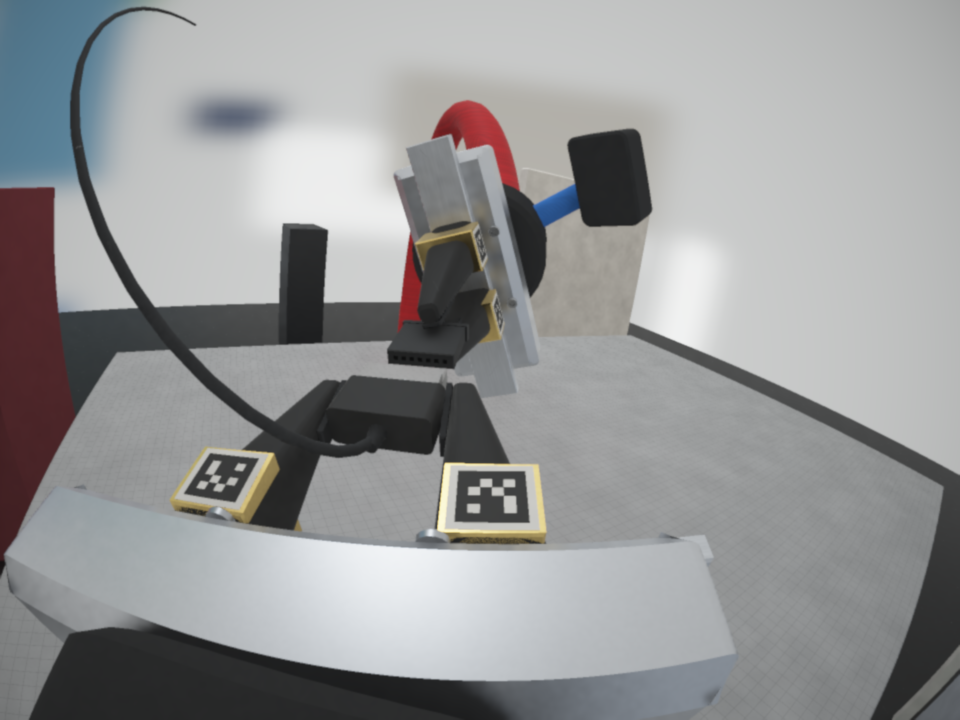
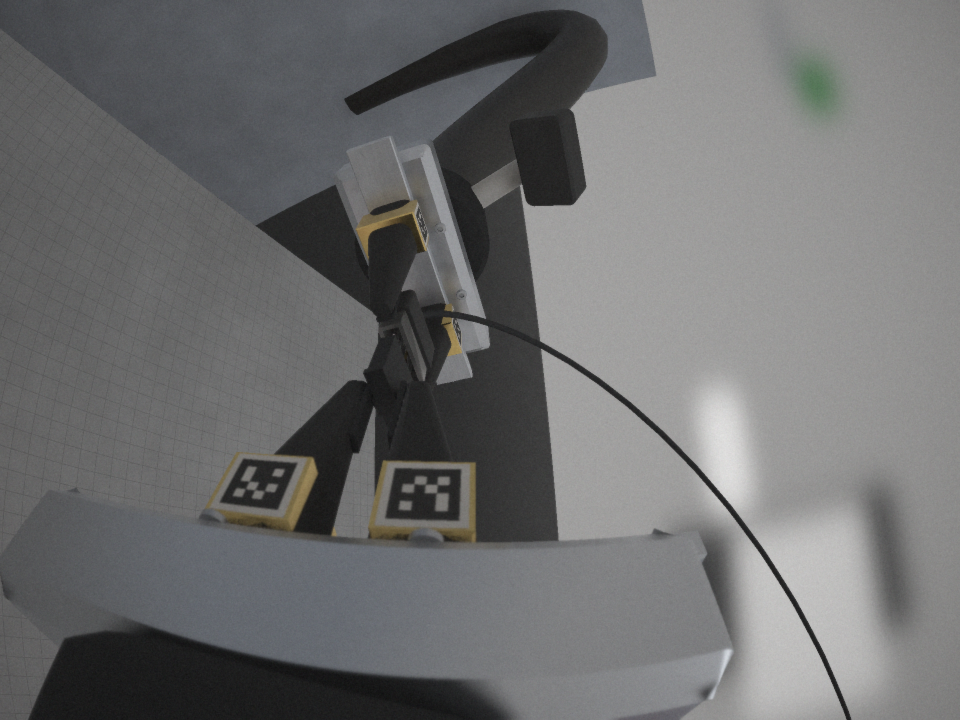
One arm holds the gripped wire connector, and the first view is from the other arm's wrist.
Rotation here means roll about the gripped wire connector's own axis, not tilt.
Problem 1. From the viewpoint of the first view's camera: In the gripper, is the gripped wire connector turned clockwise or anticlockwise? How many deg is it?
15° clockwise
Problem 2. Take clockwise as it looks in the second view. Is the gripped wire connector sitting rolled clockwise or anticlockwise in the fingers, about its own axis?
Anticlockwise
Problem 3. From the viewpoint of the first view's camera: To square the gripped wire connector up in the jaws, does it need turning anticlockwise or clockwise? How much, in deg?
15° anticlockwise
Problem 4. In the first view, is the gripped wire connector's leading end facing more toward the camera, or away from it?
Toward
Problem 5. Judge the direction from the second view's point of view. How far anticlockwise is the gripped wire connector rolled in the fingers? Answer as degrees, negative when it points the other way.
15
